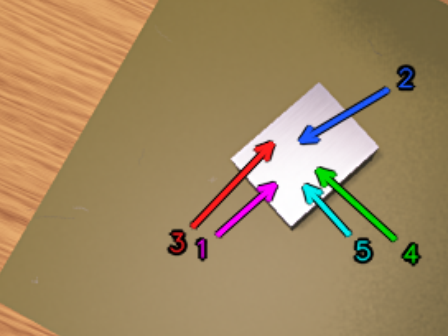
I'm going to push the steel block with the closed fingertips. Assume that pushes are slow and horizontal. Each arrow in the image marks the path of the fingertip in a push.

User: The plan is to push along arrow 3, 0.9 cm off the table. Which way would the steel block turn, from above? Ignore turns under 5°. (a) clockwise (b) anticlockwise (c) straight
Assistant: a
